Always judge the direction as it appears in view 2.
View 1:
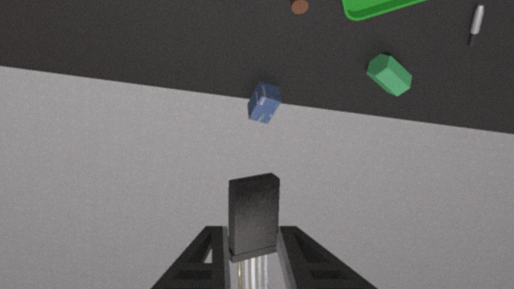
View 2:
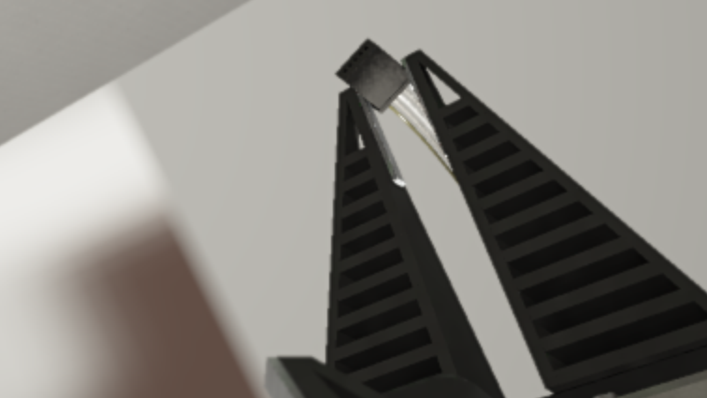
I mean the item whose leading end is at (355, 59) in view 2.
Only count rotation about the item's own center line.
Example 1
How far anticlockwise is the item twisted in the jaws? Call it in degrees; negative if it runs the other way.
23
